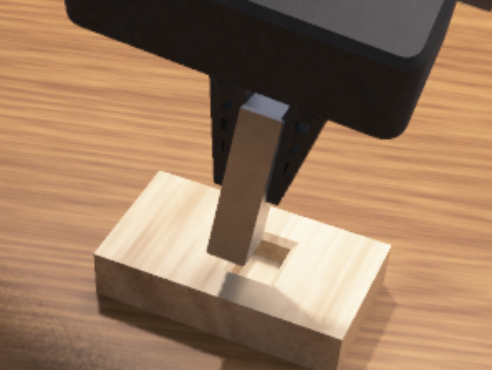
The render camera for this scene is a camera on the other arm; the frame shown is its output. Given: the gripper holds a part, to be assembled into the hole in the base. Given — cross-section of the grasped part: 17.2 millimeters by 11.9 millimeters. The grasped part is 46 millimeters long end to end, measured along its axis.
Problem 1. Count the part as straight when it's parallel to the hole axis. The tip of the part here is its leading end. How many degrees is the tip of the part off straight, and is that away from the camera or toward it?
12°, toward the camera
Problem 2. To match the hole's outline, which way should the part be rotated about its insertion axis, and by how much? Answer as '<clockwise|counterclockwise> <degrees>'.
clockwise 4
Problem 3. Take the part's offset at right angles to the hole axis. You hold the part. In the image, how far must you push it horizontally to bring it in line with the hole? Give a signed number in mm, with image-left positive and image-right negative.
-8.6 mm
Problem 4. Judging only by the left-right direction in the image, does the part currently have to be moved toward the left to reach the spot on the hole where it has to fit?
No
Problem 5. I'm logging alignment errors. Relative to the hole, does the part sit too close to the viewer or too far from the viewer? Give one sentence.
It sits too close to the viewer.
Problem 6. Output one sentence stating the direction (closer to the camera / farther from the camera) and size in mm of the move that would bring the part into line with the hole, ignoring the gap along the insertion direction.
Move it 10.6 mm farther from the camera.
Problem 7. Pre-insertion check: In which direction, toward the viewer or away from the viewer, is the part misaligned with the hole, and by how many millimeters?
Toward the viewer, 10.6 mm
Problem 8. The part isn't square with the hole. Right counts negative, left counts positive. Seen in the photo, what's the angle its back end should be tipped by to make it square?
9°
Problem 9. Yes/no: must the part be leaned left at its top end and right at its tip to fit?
yes
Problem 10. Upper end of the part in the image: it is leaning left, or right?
right
